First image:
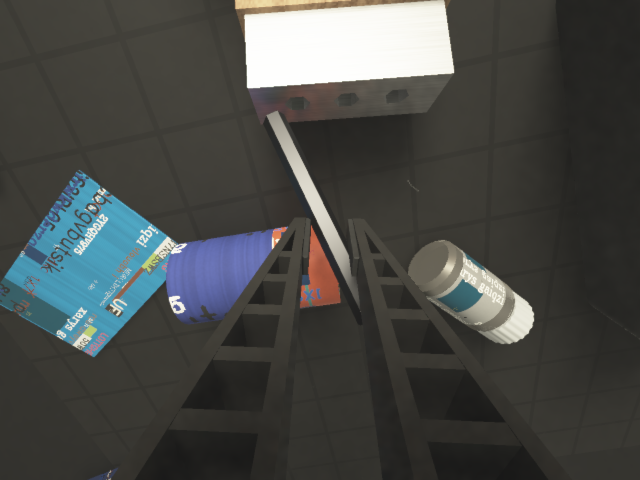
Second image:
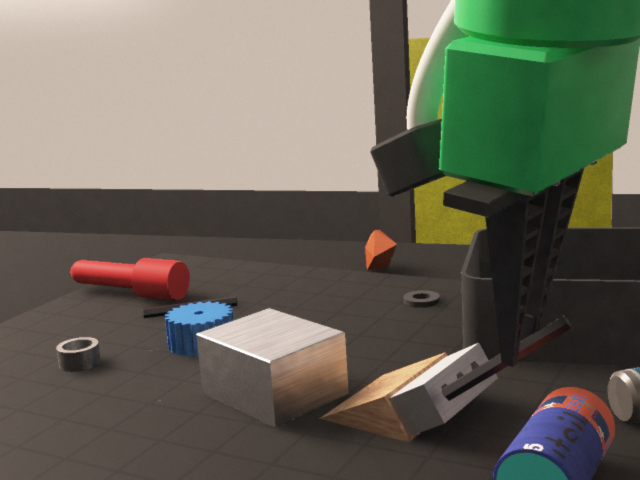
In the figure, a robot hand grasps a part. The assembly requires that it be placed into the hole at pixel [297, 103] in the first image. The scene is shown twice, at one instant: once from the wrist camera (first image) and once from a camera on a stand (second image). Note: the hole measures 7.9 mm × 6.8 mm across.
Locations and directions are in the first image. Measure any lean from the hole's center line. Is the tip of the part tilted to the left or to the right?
The tip is tilted to the left.

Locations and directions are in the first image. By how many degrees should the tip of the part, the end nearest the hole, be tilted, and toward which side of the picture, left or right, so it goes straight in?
20° to the right

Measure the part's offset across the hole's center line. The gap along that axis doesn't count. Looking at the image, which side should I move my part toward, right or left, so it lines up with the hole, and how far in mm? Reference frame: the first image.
Right, 7.6 mm

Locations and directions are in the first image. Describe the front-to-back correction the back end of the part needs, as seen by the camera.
Leaning away from the camera

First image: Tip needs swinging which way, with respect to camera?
Toward the camera.
